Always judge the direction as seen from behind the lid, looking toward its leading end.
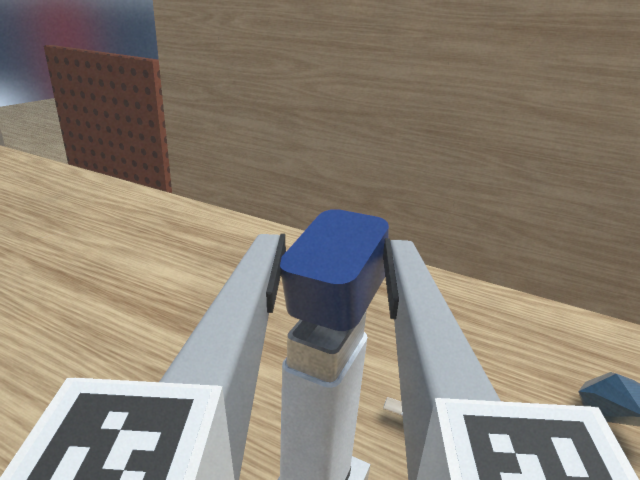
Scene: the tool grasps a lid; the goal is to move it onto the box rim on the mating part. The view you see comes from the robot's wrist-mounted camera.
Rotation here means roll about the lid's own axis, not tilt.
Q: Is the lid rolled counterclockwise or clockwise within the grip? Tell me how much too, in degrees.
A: clockwise, 23°
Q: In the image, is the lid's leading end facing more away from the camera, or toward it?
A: away
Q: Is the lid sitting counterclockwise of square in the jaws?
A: no
